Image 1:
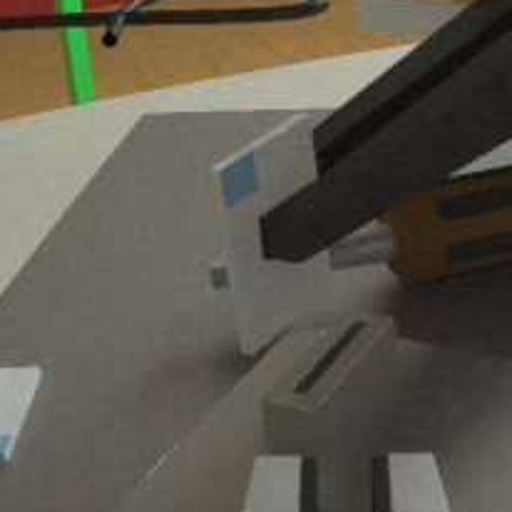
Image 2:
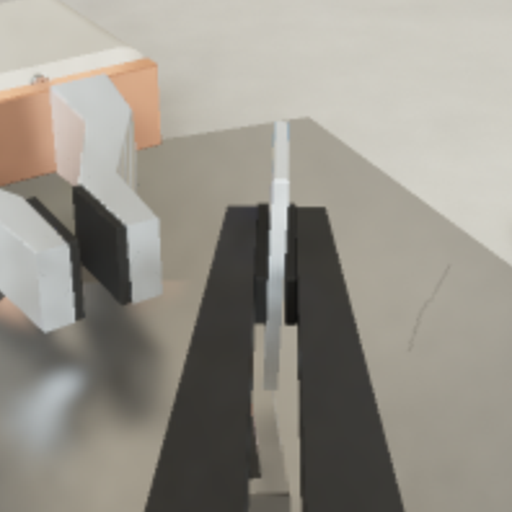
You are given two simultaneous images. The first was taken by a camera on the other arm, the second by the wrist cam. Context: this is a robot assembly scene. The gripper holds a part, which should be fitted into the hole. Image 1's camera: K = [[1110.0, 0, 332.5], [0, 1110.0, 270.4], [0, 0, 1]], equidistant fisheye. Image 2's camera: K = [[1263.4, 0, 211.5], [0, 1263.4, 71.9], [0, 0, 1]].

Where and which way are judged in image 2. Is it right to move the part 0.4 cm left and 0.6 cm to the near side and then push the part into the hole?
No. Tilt the part's tail end 3° left, pivoting on its lower end. Turn it 6° counterclockwise, as seen from its tail end. Then make that move, and push it straight in.
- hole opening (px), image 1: [330, 355]
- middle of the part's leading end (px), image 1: [289, 319]
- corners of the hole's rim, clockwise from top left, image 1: [354, 320], [366, 322], [304, 393], [291, 390]
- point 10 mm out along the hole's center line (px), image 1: [326, 304]
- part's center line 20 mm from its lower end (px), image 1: [271, 210]
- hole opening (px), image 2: [246, 427]
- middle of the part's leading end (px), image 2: [270, 348]
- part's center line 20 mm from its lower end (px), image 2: [277, 226]
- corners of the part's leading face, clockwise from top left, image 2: [264, 310], [277, 311], [277, 391], [262, 390]
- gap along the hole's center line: 1.0 cm
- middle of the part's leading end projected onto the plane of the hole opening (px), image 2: [270, 403]
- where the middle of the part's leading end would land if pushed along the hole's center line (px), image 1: [293, 367]
